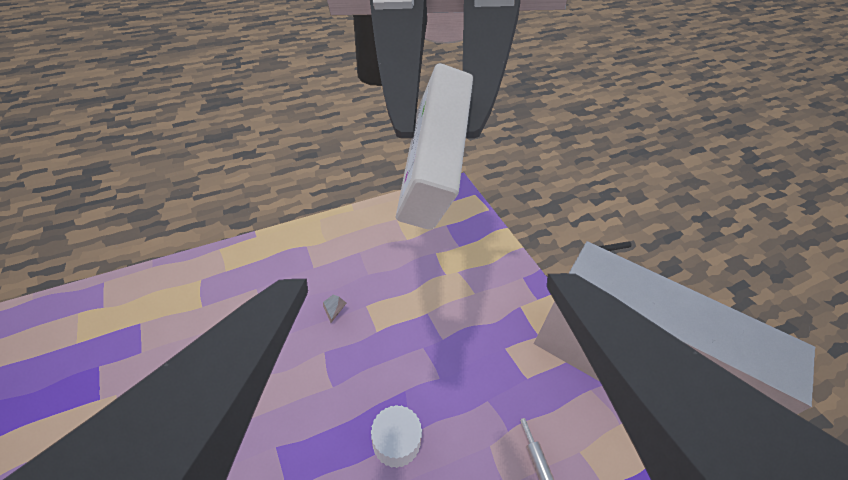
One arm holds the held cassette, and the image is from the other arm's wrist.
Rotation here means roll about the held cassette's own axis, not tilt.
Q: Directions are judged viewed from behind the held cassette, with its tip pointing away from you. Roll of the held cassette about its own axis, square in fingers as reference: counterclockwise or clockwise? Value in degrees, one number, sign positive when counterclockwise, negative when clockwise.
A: +21

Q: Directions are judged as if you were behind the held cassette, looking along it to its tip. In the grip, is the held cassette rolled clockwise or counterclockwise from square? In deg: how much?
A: Counterclockwise, 21 degrees

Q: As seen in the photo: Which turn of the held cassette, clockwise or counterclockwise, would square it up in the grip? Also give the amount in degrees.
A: Counterclockwise, 21 degrees
